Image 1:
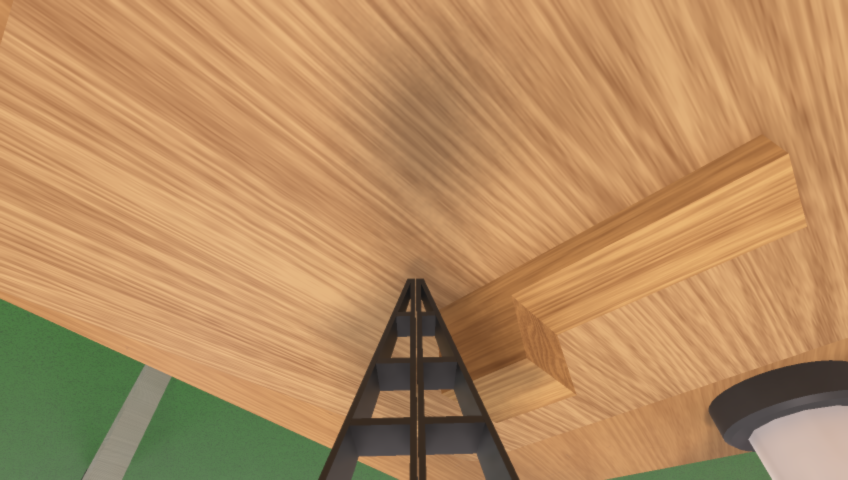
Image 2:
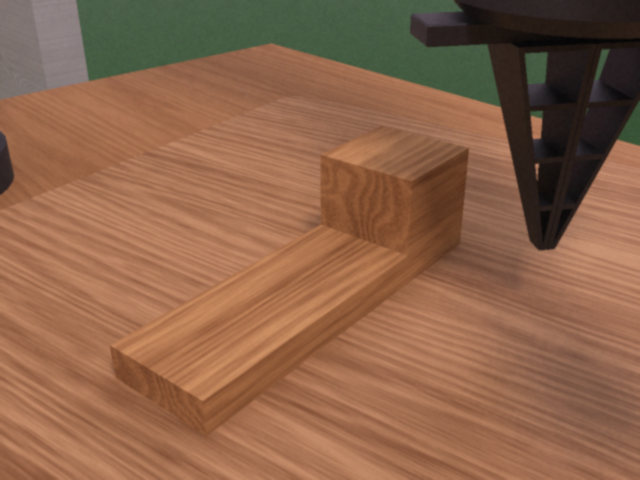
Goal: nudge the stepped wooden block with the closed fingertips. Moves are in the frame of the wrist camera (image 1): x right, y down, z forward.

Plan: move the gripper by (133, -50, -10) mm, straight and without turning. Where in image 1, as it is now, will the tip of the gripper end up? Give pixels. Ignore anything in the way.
(824, 135)

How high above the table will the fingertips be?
1 mm

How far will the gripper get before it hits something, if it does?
About 95 mm

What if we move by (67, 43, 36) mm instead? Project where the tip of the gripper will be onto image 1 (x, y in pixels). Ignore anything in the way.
(568, 372)

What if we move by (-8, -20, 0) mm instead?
(393, 228)

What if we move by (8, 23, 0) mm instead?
(437, 350)

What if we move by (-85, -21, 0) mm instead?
(174, 224)
